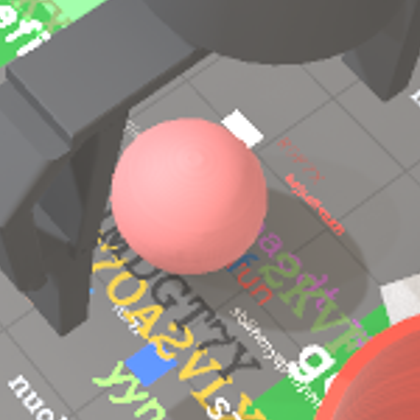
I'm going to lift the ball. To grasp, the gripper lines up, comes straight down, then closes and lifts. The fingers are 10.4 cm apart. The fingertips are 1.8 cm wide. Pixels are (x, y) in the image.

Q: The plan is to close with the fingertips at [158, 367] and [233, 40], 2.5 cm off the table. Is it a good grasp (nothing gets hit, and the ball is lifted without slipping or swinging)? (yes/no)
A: yes
